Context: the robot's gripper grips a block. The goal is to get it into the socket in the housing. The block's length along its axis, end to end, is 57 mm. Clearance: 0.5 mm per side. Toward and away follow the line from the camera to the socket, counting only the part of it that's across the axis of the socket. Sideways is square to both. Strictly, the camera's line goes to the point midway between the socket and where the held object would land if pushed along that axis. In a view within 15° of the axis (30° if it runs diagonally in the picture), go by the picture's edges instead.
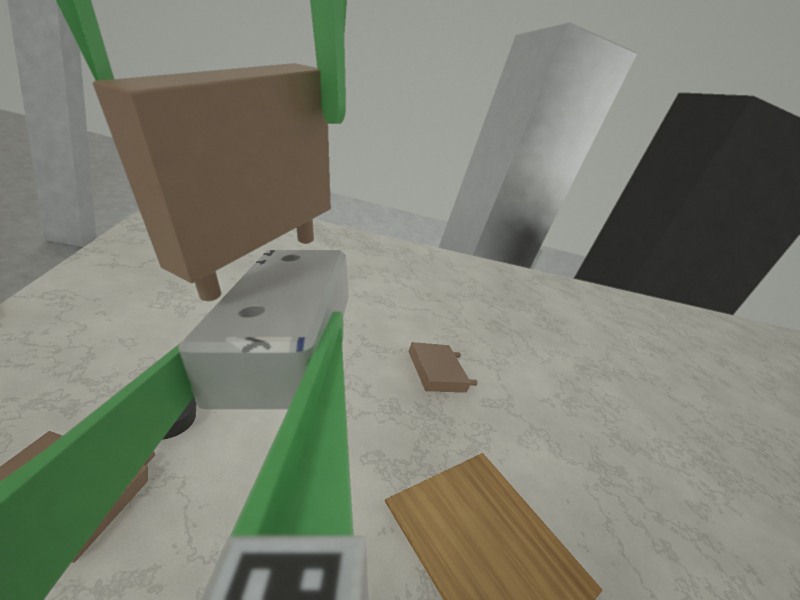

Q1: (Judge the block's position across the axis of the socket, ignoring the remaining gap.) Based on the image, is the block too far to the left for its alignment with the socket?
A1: Yes
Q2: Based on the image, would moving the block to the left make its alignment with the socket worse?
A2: Yes
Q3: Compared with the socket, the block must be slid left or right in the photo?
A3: Right
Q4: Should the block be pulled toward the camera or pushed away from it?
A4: pulled
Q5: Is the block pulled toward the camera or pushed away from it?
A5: pushed
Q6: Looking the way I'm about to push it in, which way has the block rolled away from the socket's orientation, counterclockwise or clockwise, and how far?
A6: Clockwise, 29°.
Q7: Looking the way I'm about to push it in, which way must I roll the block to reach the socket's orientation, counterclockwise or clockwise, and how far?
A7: Counterclockwise, 29°.
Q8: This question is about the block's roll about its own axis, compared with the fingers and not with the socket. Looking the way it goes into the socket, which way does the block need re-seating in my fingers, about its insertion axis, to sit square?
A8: Clockwise
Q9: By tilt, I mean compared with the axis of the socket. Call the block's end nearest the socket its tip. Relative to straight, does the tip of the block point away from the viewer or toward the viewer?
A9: away
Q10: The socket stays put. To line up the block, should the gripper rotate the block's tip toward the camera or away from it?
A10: Rotate the tip 12° toward the camera.
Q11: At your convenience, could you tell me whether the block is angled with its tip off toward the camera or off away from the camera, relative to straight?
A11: Away
